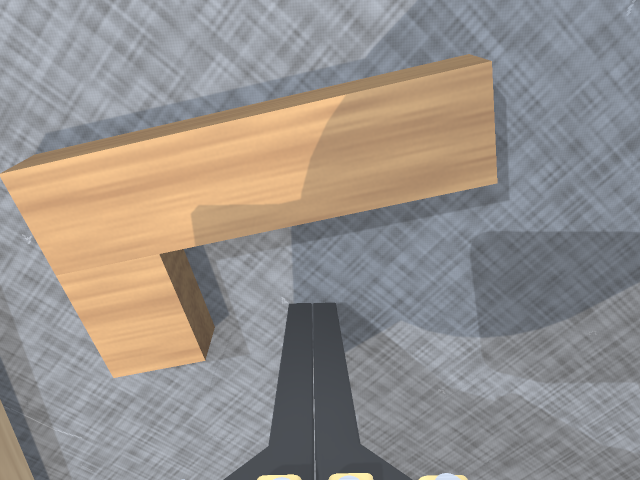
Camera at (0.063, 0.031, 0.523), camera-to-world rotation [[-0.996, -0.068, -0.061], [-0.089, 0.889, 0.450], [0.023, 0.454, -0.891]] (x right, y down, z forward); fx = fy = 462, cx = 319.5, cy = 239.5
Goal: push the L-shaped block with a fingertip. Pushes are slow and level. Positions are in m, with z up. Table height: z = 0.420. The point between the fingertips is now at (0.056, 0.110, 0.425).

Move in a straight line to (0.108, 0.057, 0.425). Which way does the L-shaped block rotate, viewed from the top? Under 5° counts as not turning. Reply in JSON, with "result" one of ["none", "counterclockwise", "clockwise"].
{"result": "clockwise"}

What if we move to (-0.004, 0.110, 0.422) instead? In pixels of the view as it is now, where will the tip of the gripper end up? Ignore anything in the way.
(526, 343)

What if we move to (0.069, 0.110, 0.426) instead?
(263, 338)

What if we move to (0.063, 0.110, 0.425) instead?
(285, 337)
